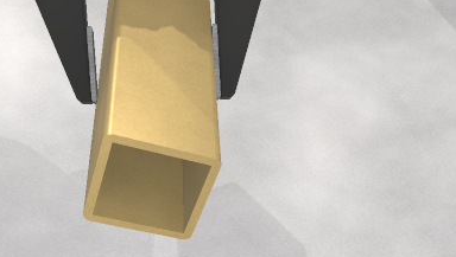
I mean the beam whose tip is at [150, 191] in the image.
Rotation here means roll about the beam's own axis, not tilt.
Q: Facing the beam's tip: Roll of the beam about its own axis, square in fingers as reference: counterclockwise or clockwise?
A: clockwise
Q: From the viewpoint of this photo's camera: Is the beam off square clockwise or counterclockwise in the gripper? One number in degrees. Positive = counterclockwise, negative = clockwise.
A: -17
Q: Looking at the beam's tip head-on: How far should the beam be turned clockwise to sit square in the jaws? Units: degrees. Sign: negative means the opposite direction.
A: -17
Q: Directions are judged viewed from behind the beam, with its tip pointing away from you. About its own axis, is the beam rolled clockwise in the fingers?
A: no
